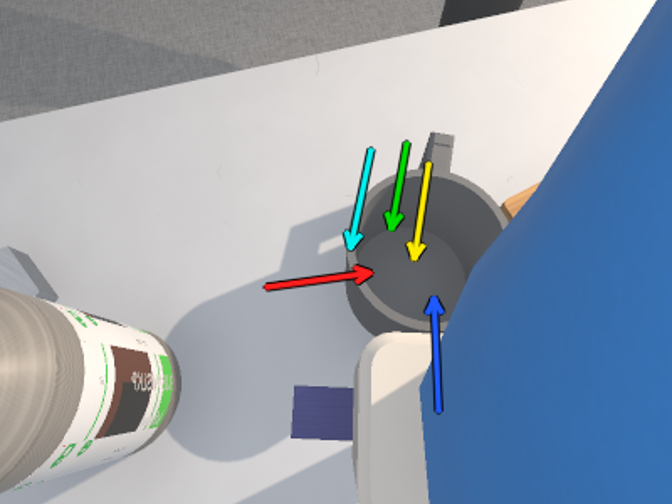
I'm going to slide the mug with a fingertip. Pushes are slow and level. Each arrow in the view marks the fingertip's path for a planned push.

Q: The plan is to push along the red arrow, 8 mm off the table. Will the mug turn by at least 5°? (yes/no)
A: no

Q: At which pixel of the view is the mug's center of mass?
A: [417, 257]

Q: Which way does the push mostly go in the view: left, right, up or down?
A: right

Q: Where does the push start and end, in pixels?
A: From [266, 287] to [370, 272]
